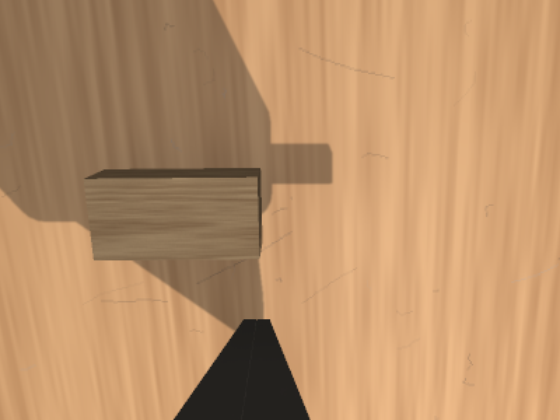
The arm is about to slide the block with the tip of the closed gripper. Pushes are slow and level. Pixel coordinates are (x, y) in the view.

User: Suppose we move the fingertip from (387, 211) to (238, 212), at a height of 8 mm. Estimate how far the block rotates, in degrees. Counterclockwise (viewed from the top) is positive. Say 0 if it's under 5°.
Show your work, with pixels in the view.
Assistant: In the view, it goes mostly left.
The center of mass is at (179, 212).
The push's line passes through the center of mass.
Pushing left, through the center of mass, slides it with almost no turn.
Answer: 0
